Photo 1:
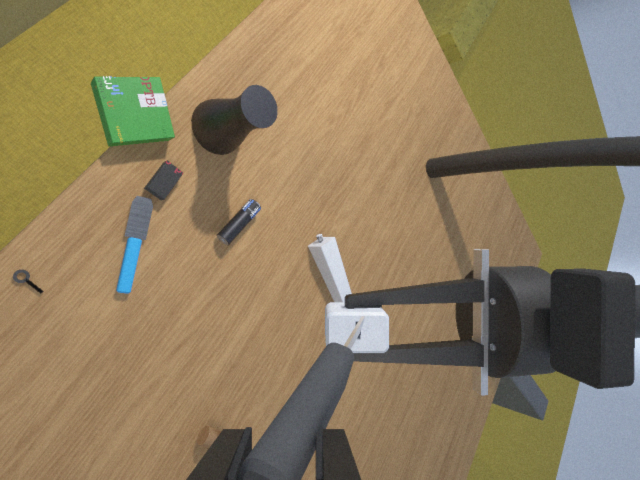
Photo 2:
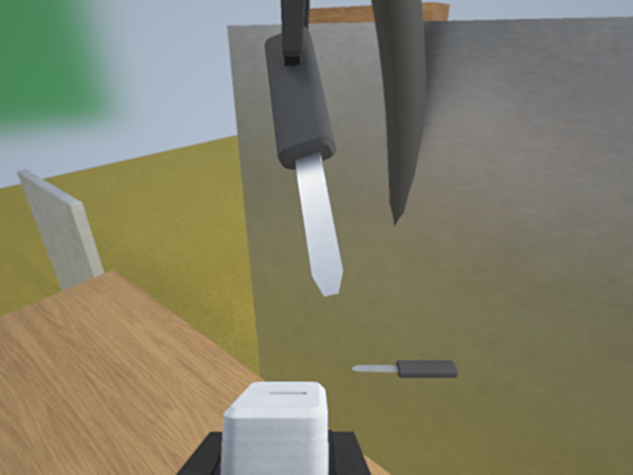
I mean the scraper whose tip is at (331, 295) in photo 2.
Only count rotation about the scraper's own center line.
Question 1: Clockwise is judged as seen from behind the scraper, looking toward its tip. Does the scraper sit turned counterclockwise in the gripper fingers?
no
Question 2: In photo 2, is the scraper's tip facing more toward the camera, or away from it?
toward
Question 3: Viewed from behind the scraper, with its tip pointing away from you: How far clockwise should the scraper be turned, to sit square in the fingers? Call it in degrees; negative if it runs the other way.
-15
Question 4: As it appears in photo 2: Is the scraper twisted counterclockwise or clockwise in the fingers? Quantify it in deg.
15° counterclockwise
